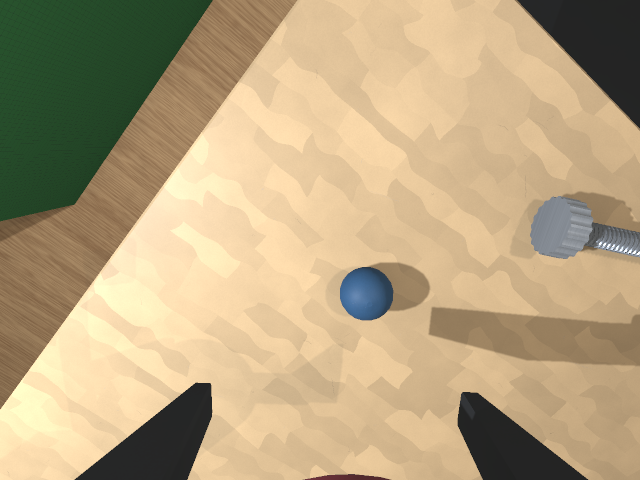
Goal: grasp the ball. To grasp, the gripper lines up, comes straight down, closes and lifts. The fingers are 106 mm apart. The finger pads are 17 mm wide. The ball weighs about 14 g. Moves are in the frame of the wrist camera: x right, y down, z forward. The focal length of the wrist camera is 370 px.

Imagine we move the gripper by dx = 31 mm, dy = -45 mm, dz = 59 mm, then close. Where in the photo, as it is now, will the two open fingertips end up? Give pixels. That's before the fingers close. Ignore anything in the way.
[293, 278] and [473, 285]

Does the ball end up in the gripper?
No

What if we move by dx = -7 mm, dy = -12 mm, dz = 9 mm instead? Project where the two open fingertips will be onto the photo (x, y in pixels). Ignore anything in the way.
[202, 363] and [437, 371]

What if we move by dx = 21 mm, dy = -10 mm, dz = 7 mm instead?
[262, 369] and [499, 377]
